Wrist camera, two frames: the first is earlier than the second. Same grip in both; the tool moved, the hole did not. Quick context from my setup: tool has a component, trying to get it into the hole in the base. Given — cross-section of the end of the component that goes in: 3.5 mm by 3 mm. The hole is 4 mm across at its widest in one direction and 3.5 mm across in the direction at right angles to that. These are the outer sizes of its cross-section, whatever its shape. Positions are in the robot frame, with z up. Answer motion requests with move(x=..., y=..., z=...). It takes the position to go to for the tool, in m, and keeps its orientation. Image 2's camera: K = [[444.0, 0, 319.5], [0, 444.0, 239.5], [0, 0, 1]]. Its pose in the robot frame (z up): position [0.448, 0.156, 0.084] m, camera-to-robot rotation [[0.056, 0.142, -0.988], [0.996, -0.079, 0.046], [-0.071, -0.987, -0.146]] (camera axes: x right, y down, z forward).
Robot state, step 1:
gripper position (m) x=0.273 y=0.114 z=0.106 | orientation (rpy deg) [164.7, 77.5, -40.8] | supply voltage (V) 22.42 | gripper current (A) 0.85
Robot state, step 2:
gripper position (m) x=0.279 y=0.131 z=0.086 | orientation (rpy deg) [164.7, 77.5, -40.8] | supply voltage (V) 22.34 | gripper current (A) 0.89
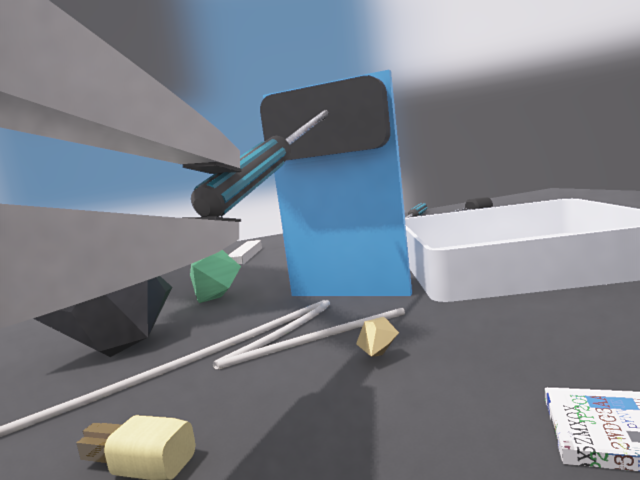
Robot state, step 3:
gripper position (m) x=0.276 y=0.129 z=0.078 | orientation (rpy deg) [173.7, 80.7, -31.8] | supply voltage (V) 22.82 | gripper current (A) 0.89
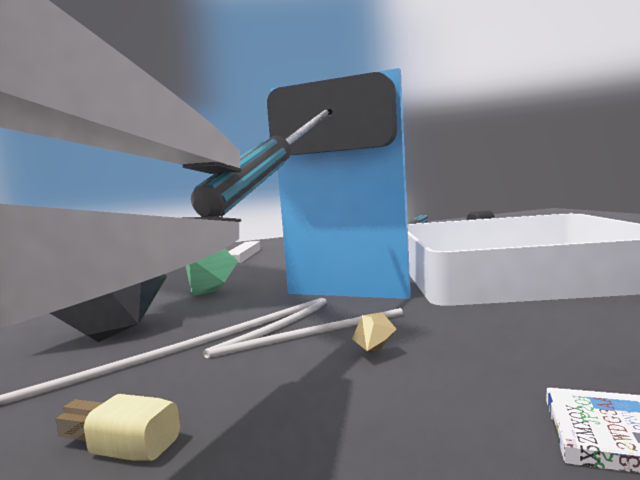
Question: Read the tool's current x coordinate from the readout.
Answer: 0.276
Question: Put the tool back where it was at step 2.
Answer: move(x=0.279, y=0.131, z=0.086)
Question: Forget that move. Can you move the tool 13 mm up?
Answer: move(x=0.276, y=0.129, z=0.091)
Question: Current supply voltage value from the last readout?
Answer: 22.82 V
